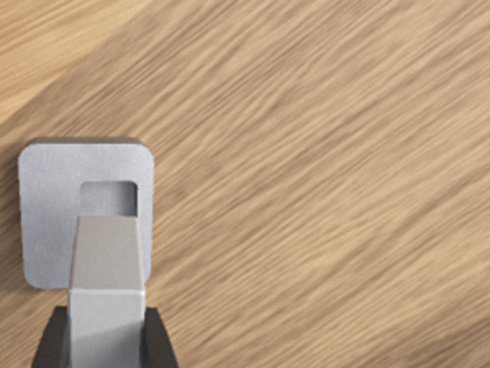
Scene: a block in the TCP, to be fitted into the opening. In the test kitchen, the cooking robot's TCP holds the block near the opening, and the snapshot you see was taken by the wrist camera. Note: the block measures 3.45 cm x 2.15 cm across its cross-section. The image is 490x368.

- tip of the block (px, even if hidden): (106, 259)
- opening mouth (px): (108, 224)
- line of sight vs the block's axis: 27°
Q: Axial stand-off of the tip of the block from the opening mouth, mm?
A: Unclear from this far: about 35 to 63 mm. A closer look would settle it.
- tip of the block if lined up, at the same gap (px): (115, 259)
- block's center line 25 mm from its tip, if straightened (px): (110, 283)
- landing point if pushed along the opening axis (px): (102, 224)
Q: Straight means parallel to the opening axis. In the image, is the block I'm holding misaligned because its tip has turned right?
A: Yes
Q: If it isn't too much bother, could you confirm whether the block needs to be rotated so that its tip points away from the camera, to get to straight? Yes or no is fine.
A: Yes
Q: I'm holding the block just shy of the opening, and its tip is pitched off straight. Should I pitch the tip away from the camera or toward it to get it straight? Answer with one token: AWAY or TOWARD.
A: AWAY
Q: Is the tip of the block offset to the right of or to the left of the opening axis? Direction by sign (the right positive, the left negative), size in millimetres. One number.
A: -2.9
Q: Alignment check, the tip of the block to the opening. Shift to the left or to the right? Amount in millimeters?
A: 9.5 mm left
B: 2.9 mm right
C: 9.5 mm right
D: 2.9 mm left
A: B
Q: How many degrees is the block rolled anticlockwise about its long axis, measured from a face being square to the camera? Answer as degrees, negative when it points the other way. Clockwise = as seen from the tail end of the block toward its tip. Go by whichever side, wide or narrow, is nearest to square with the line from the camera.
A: 0
